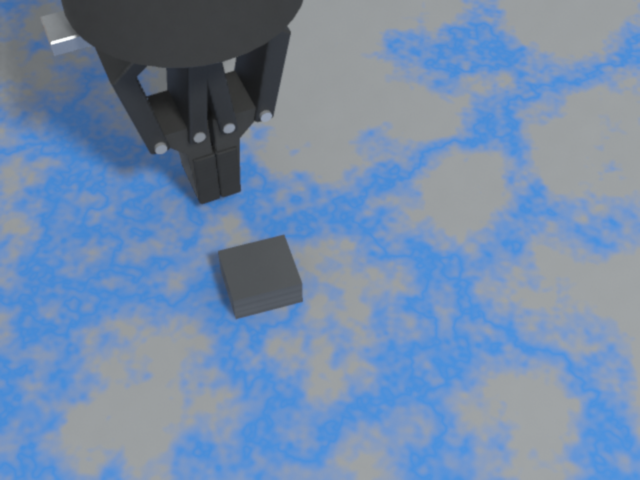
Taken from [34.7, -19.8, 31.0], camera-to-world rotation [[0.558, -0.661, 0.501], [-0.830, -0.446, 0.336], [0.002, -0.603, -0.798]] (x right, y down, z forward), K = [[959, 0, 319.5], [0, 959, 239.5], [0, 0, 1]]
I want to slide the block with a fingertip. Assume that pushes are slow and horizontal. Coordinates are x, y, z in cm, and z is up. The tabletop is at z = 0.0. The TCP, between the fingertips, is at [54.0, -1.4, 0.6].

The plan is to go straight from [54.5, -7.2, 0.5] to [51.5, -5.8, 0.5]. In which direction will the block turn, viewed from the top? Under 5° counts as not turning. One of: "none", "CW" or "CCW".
CCW
